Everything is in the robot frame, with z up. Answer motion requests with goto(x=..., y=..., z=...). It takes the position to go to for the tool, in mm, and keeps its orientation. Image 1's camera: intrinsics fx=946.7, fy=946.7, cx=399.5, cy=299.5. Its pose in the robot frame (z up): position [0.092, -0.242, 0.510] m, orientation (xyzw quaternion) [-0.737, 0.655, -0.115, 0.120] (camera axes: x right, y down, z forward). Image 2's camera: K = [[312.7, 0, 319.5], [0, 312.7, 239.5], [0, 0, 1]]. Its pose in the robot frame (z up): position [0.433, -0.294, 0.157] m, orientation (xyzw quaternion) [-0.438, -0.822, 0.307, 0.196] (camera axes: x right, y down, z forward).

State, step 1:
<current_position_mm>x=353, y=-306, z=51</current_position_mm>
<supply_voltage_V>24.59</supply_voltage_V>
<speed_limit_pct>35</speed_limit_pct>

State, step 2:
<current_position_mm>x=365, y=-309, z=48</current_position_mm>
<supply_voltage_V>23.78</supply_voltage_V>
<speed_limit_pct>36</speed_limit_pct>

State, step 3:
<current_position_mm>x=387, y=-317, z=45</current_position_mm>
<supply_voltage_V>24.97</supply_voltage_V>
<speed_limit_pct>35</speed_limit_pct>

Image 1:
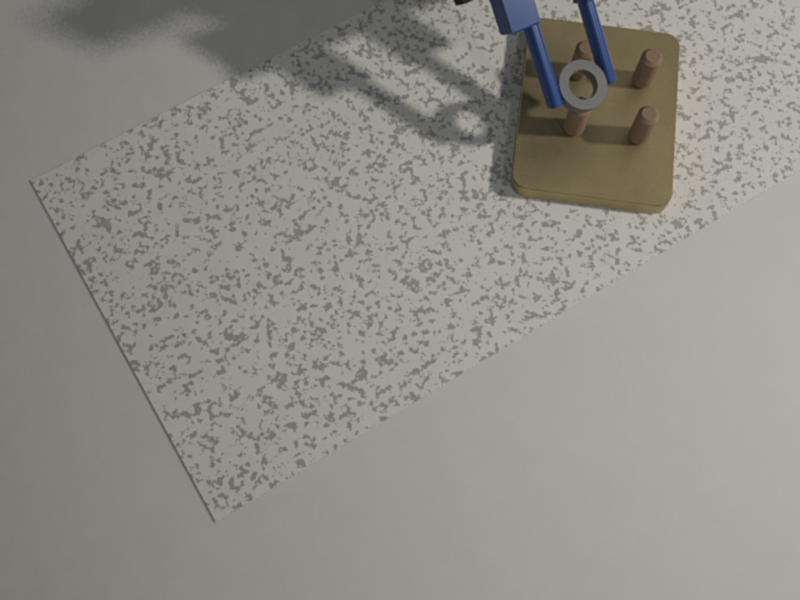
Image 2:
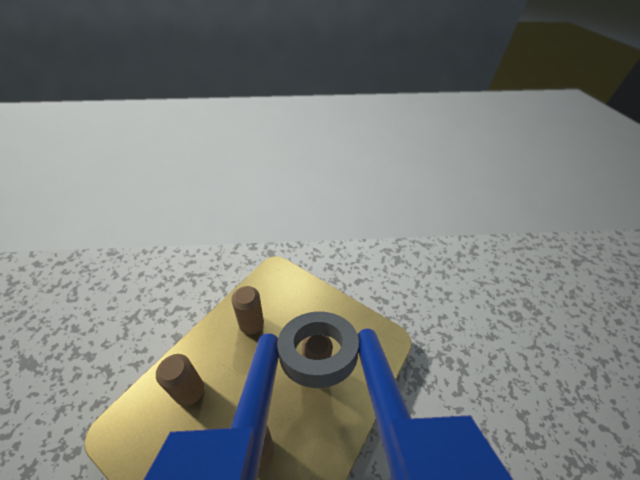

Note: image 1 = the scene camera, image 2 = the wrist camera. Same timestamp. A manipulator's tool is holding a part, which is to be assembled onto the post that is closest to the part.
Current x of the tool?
387
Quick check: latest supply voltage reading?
24.97 V
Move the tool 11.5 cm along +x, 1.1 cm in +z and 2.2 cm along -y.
goto(x=502, y=-339, z=56)
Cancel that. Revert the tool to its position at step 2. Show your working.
Now at x=387, y=-317, z=45
Move by x=-22, y=8, z=3
x: 387 - 22 = 365
y: -317 + 8 = -309
z: 45 + 3 = 48
Answer: goto(x=365, y=-309, z=48)
